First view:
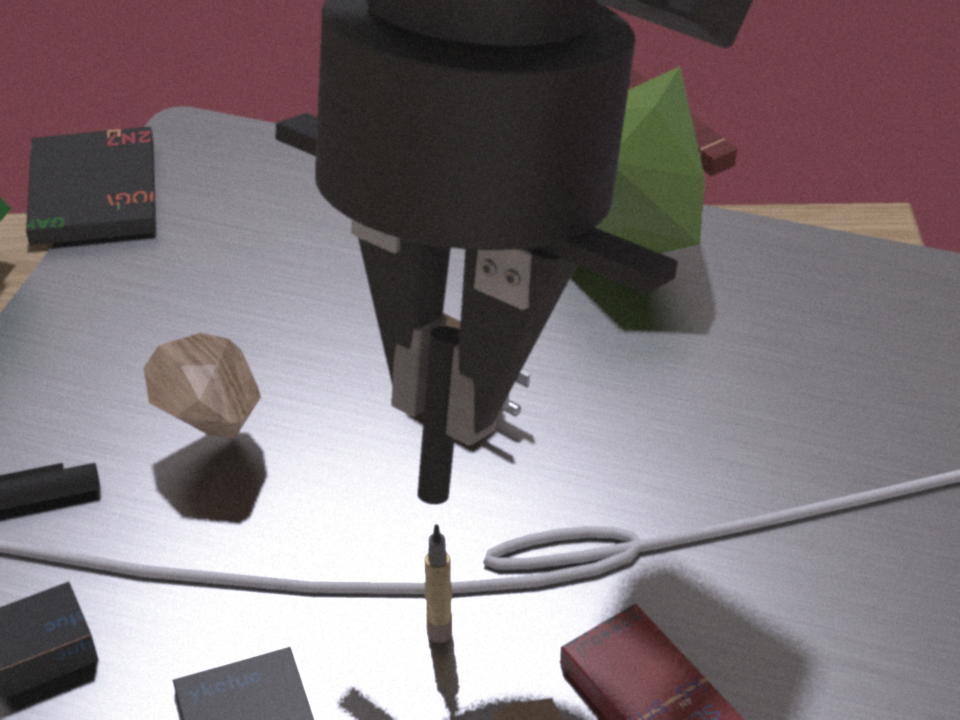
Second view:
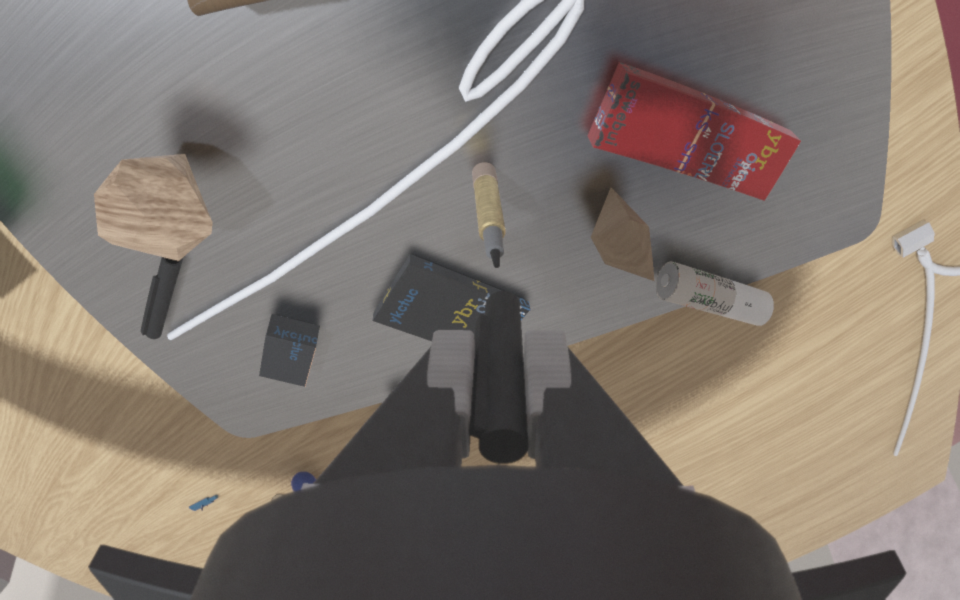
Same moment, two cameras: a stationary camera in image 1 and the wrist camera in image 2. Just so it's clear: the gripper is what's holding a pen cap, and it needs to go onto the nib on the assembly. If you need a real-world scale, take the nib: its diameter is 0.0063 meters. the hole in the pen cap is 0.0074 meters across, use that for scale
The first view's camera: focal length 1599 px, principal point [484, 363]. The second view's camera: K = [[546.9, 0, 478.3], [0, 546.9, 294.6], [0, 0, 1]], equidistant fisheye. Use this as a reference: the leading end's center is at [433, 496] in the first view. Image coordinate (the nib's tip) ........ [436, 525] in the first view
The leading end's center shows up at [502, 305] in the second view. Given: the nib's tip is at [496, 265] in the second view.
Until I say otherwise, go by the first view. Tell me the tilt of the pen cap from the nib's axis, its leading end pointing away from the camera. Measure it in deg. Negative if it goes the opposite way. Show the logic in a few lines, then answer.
Leading end at [433, 496]
50 mm back along its center line: [446, 354]
If it were straight, that would be at [429, 380]
The difference has a component of 30.7 px further from the camera
At about 2.45 px/mm, that's 30.7 / 2.45 = 12.5 mm
Its rear end leans asin(12.5 / 50) = 14° that way, so its leading end points nearer to the camera
Final answer: -14

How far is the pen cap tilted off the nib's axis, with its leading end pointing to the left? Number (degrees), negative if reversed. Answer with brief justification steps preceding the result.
Leading end at [433, 496]
50 mm back along its center line: [446, 354]
If it were straight, that would be at [429, 380]
The difference has a component of 17.4 px to the right
At about 3.49 px/mm, that's 17.4 / 3.49 = 5.0 mm
Its rear end leans asin(5.0 / 50) = 6° that way, so its leading end points to the left
Final answer: 6

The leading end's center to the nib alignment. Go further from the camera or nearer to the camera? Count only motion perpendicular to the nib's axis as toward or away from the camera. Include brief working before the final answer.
The first view: leading end at [433, 496], nib at [436, 525]
The second view: leading end at [502, 305], nib at [496, 265]
Let g be the gap along the axis, d the offset away from the first view's camera, and s the offset to the right in the first view
s ≈ -0.8 mm
In the first view it looks 9.0 mm out along the axis: 0.64 g + 0.77 d = 9.0
In the second view it looks 11.5 mm out along the axis: 0.65 g - 0.62 d - 0.43 s = 11.5
Solving: g = 15.8 mm, d = -1.4 mm
Final answer: Further

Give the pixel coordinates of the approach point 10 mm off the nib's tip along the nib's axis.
[435, 505]

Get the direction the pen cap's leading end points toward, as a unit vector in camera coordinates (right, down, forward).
[-0.09, 0.87, 0.49]

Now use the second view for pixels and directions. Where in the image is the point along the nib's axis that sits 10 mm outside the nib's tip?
[499, 288]

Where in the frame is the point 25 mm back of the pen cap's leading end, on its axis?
[503, 356]

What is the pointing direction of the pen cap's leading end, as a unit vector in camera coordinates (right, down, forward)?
[0.03, -0.48, 0.88]

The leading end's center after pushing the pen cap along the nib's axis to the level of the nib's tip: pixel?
[497, 269]

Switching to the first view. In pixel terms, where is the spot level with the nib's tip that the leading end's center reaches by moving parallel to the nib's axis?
[434, 529]

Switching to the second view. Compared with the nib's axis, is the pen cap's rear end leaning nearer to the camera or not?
Yes

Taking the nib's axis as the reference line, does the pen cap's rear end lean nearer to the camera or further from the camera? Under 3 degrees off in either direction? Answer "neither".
Nearer
